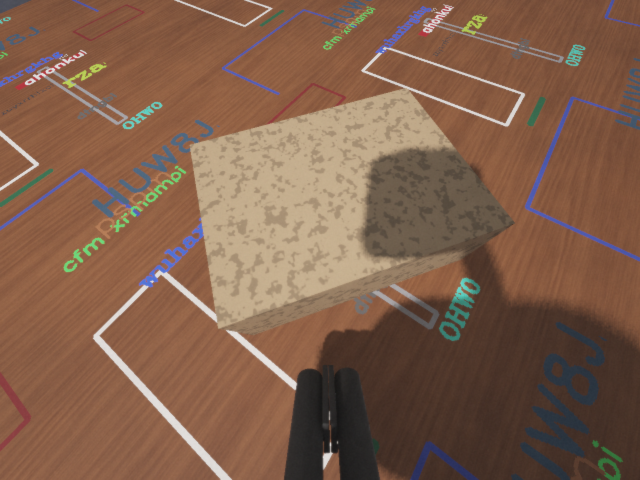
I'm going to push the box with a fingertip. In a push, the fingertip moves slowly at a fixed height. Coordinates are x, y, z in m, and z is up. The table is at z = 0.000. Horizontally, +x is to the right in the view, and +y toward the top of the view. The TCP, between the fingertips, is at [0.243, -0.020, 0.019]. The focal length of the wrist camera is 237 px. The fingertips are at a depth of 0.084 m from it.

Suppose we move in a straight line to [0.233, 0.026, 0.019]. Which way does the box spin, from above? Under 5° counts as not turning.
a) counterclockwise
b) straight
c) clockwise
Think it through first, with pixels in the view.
The push goes from [328, 376] to [304, 255].
In the view, it goes mostly up.
The center of mass is at [333, 205].
The push's line passes left of the center of mass.
Pushing up, left of the center of mass, turns it clockwise.
Answer: c

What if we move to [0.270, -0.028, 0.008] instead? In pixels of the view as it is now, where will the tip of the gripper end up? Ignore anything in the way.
[399, 398]

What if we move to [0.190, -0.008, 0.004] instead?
[205, 340]
